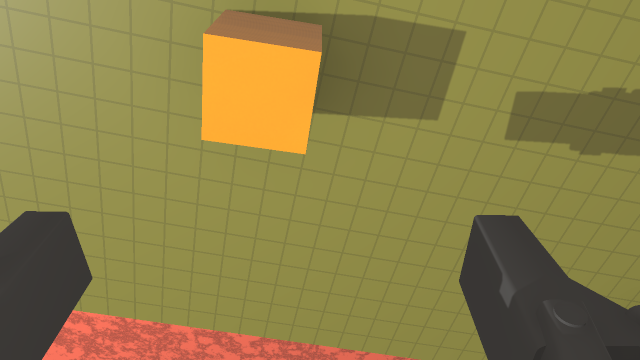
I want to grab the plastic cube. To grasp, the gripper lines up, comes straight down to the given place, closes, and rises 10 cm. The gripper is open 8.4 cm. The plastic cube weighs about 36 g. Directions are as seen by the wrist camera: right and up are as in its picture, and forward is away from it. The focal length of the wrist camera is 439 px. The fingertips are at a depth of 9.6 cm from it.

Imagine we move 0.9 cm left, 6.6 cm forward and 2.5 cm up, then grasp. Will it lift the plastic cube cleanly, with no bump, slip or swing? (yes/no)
no

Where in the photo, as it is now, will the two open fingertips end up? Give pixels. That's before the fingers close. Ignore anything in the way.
[154, 151] and [383, 153]

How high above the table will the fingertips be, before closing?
2.0 cm

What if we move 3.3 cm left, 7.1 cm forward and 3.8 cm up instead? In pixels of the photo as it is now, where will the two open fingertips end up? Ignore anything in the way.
[95, 119] and [316, 121]

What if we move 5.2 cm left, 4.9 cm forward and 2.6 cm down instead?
[6, 302] and [259, 304]

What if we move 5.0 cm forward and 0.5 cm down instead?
[163, 237] and [415, 240]

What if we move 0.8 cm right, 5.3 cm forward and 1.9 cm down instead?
[188, 278] and [435, 280]

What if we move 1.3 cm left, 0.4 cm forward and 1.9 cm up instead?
[34, 163] and [402, 166]
